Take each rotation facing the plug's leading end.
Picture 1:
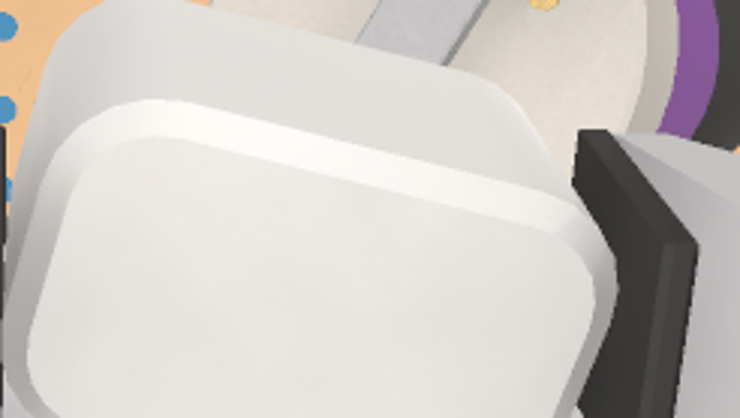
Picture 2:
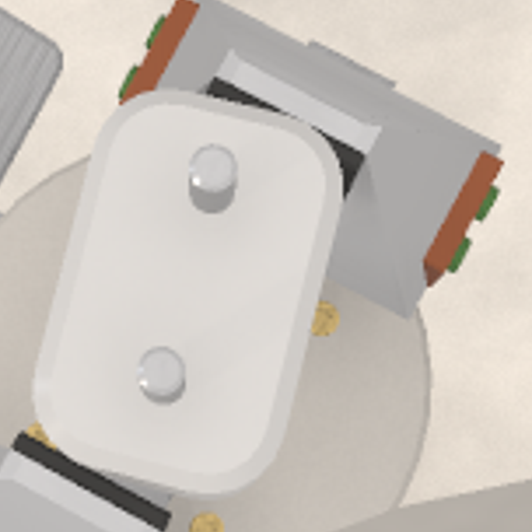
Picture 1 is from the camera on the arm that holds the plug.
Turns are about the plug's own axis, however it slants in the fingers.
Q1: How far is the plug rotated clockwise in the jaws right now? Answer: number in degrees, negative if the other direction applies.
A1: -14.2
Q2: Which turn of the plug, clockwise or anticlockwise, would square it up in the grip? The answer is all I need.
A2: Clockwise
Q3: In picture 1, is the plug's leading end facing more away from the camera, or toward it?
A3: Away
